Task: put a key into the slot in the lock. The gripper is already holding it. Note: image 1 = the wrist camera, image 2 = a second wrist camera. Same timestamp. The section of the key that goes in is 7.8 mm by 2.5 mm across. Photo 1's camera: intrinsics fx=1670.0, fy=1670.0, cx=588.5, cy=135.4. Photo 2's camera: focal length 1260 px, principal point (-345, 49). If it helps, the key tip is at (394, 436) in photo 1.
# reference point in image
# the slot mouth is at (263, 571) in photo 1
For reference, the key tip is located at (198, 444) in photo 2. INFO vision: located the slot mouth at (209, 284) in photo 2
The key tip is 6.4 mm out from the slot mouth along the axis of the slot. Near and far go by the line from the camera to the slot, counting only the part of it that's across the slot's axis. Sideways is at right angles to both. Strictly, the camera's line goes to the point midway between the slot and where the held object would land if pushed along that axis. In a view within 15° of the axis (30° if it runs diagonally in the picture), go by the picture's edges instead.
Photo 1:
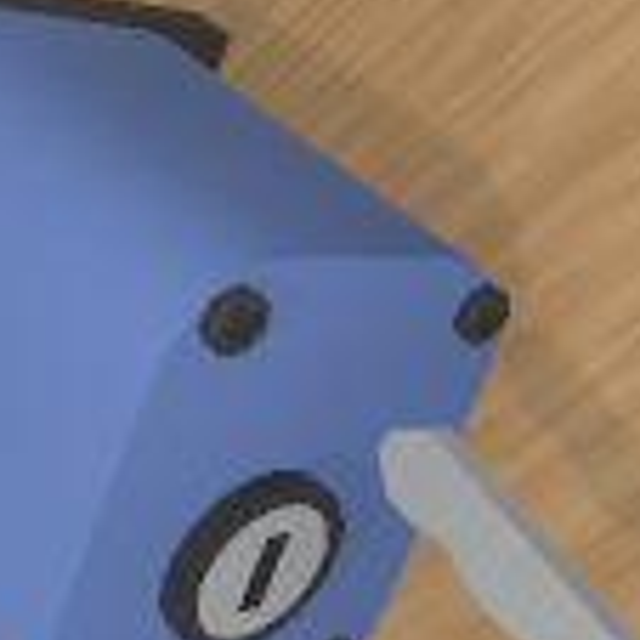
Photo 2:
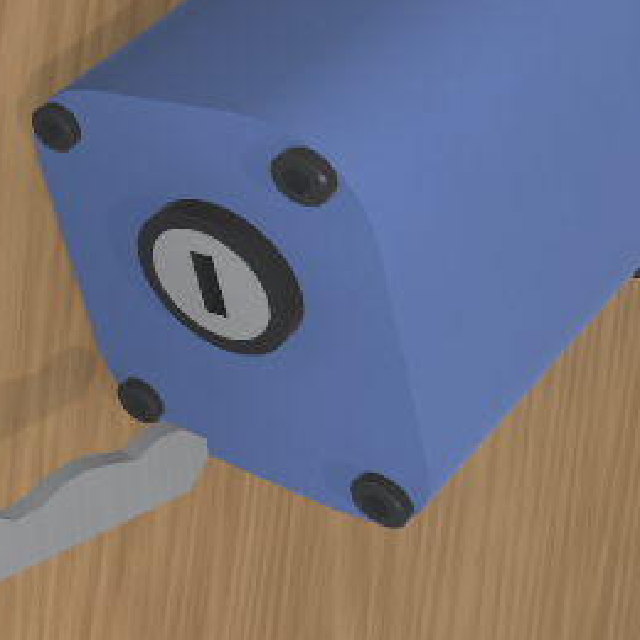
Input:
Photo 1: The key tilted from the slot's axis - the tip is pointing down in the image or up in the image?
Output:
up
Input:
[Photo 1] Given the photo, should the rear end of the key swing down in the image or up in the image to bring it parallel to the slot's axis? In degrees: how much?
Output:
7 deg up
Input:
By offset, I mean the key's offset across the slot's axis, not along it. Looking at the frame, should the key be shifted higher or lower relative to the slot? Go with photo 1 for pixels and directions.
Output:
Lower
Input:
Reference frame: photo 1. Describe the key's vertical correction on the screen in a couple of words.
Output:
Move it down
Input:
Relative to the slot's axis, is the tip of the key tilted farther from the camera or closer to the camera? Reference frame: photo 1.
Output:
closer
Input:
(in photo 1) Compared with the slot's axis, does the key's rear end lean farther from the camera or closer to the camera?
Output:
farther
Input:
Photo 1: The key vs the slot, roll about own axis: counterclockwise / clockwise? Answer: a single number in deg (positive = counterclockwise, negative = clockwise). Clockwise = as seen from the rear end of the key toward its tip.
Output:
2
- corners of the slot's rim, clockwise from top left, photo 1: (267, 535), (291, 531), (260, 607), (236, 612)
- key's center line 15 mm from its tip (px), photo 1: (509, 567)
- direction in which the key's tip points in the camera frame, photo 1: [-0.66, -0.63, 0.40]
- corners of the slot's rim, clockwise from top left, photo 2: (189, 249), (211, 256), (228, 318), (206, 310)
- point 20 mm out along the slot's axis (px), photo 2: (86, 392)
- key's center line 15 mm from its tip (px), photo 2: (90, 493)
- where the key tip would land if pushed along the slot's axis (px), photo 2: (233, 410)
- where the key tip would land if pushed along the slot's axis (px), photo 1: (347, 397)
